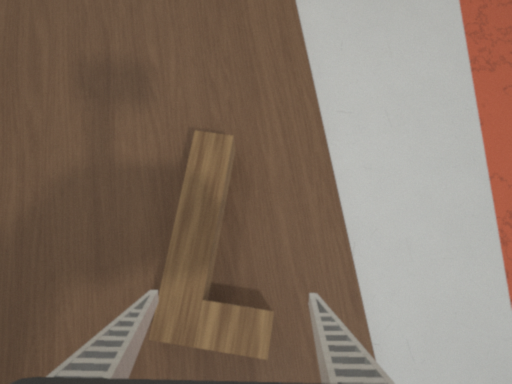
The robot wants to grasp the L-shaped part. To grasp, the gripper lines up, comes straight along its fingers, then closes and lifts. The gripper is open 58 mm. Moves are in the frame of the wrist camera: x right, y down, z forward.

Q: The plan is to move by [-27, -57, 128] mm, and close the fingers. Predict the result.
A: The fingers miss it, and close on air.

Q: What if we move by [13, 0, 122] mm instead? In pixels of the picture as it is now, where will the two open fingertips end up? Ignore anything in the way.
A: [221, 248] and [303, 249]
